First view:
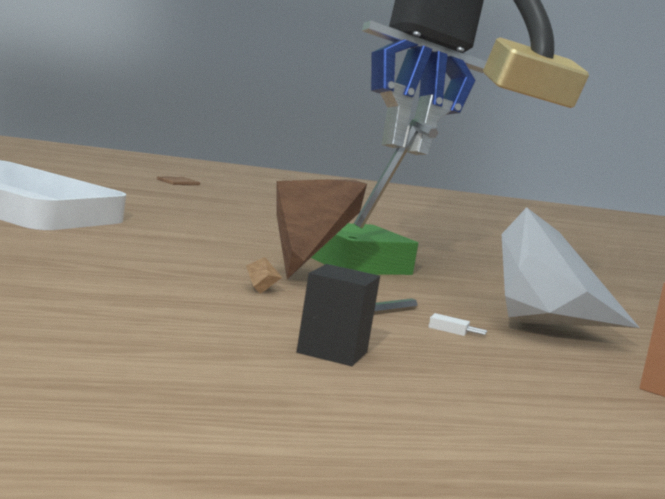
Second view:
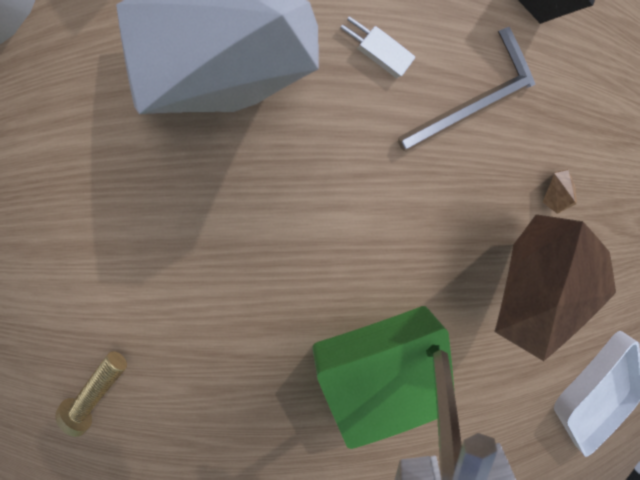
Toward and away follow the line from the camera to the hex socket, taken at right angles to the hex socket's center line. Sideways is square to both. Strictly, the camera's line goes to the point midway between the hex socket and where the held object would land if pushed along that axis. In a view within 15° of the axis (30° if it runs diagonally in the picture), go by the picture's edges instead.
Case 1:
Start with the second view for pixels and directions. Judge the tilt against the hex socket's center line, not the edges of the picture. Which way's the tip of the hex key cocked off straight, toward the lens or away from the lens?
Away
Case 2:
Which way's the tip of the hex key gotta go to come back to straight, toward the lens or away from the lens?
Toward
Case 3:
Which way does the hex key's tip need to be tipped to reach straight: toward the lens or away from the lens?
Toward the lens, by 15.5°.
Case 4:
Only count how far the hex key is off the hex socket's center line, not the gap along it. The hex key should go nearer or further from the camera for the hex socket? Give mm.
Further, 3.1 mm.
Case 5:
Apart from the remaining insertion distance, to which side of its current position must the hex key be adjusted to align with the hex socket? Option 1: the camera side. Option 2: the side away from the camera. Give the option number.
2
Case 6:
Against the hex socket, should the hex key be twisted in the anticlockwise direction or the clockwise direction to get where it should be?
anticlockwise
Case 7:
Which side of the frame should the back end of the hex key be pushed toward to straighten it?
Right
